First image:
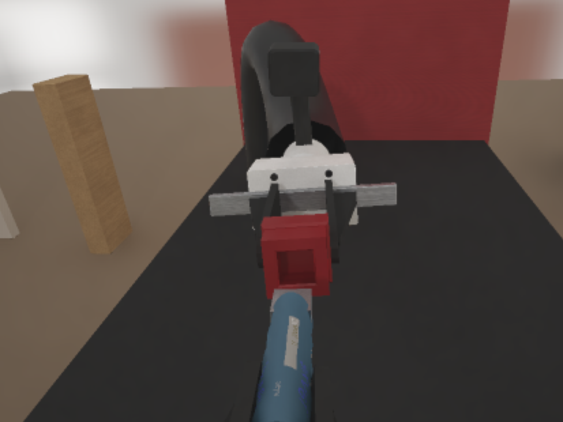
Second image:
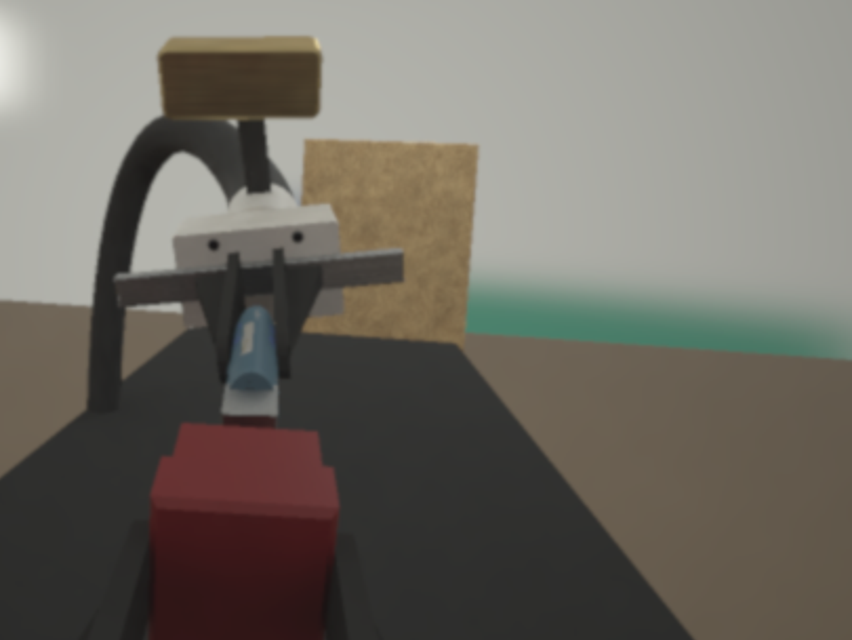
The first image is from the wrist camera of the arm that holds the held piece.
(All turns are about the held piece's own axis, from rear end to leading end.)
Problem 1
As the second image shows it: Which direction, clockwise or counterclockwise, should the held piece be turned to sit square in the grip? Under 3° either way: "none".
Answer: counterclockwise
